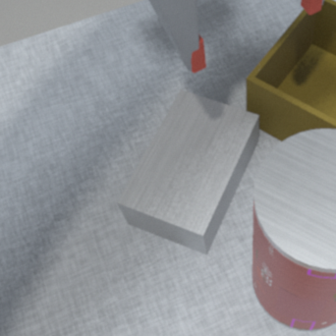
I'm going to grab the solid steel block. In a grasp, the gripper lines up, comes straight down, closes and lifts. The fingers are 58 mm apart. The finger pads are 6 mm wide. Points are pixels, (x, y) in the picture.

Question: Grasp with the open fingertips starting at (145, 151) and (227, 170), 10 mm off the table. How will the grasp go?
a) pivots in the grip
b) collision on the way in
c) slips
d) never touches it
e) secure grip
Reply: b
